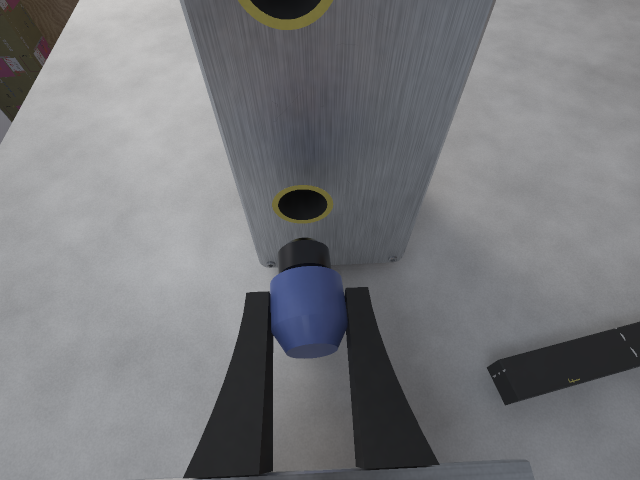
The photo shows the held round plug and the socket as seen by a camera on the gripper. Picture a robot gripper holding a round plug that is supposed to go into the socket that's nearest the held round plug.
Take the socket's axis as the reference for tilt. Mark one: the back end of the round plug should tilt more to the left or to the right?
left
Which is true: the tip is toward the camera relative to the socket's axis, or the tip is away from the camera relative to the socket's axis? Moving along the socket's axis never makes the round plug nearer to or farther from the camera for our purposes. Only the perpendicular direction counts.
away
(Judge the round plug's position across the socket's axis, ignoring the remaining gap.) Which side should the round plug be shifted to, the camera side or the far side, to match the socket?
The camera side, 2.6 mm.
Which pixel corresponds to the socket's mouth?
(302, 205)
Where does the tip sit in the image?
(303, 247)
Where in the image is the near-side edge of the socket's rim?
(302, 189)
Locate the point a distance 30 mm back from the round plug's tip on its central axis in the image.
(310, 330)
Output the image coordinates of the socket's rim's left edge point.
(278, 206)
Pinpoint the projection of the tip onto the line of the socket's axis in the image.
(303, 243)
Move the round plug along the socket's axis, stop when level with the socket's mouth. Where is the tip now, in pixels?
(302, 209)
